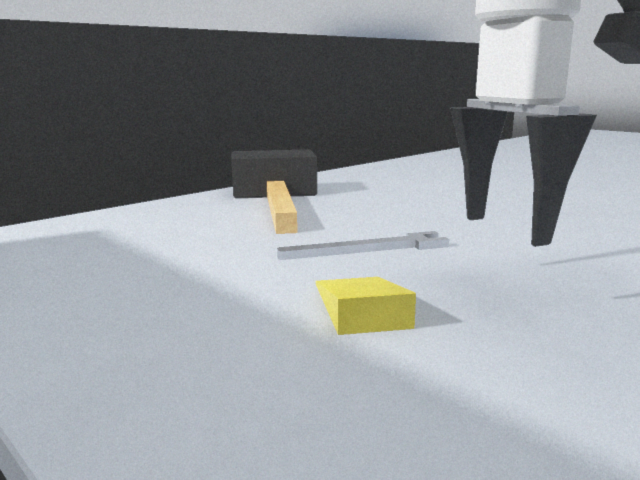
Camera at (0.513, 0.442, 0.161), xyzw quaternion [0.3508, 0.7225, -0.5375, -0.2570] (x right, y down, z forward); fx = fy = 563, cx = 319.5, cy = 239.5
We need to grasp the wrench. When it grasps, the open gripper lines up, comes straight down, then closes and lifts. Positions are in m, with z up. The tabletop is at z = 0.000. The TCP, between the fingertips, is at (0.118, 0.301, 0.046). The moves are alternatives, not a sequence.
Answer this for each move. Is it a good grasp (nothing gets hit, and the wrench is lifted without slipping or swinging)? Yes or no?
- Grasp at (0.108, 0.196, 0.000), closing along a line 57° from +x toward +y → No
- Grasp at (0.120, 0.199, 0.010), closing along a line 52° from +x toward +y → No
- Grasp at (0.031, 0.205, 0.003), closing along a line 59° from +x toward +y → Yes
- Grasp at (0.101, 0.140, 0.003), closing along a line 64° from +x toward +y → Yes
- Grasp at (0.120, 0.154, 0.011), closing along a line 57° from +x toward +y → No
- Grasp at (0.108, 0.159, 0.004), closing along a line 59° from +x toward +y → Yes
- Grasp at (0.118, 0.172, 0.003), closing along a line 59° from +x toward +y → Yes
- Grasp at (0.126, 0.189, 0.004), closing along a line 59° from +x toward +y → No
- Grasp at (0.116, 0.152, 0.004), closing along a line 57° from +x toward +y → Yes
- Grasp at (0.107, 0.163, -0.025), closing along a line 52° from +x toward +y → No
